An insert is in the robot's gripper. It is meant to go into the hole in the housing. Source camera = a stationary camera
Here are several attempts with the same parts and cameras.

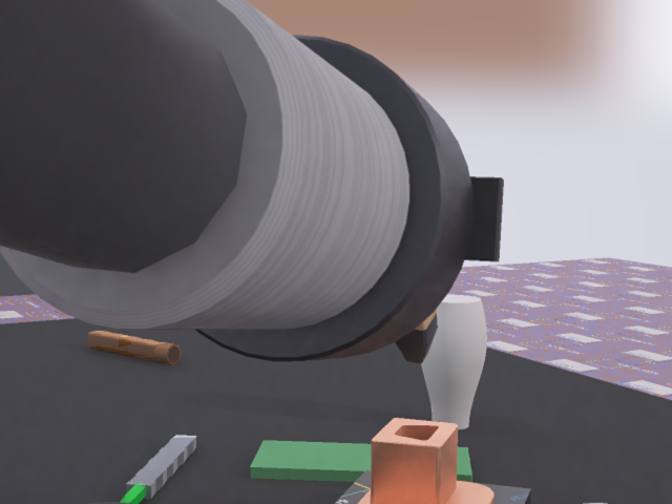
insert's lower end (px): (416, 358)
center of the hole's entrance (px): (415, 431)

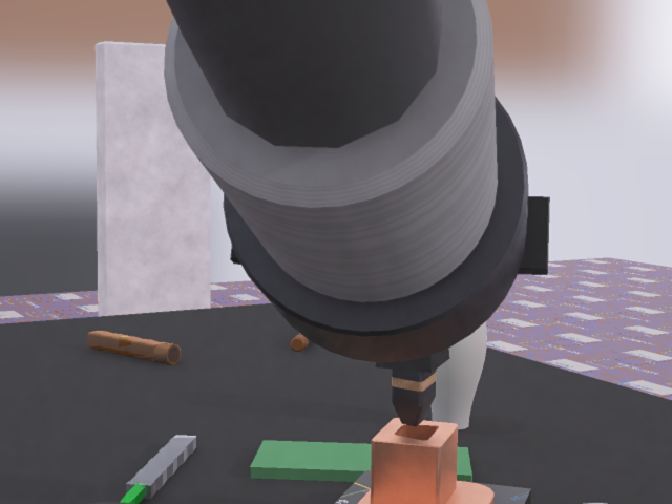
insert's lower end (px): (411, 422)
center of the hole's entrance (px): (415, 431)

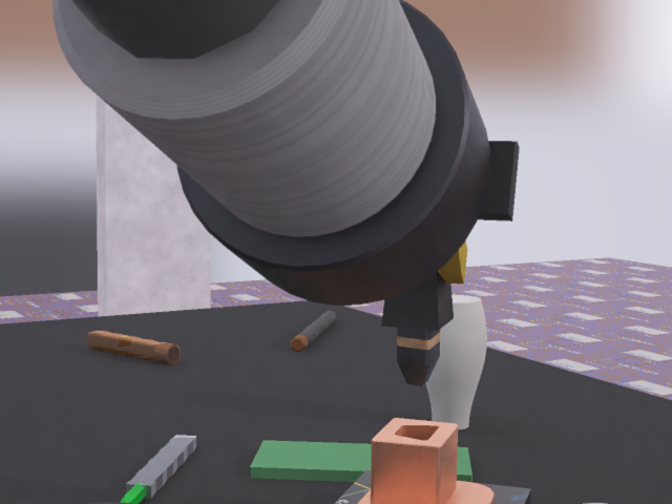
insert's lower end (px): (416, 382)
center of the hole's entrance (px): (415, 431)

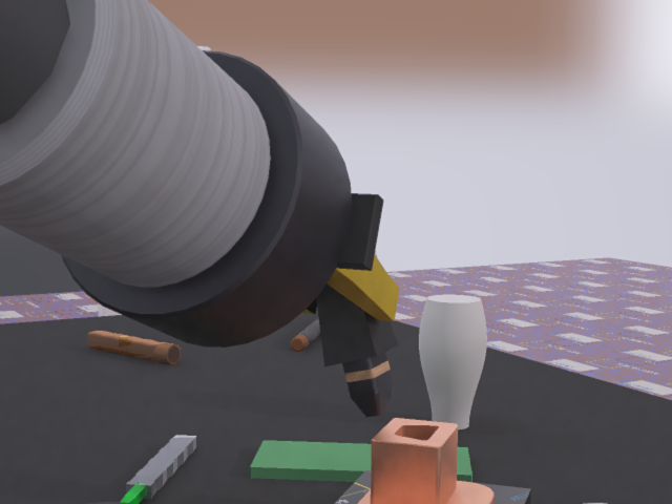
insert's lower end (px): (376, 414)
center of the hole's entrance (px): (415, 431)

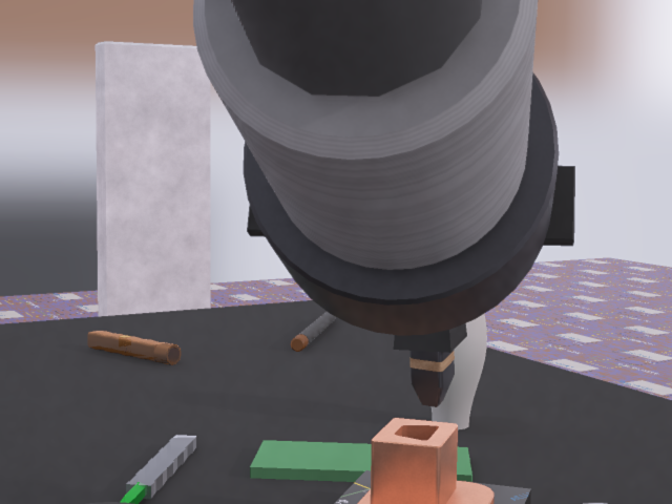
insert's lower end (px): (432, 402)
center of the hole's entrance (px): (415, 431)

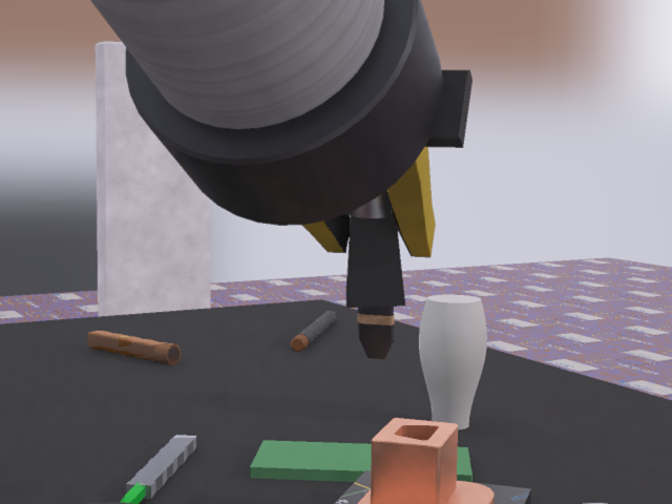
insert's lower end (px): (376, 355)
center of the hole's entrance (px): (415, 431)

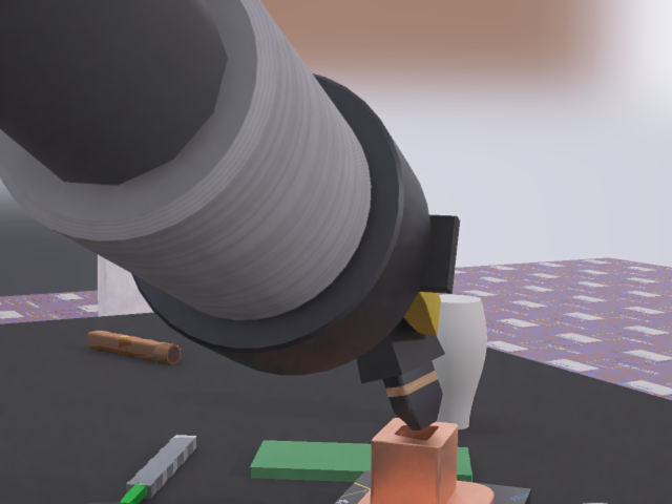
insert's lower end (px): (423, 426)
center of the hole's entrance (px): (415, 431)
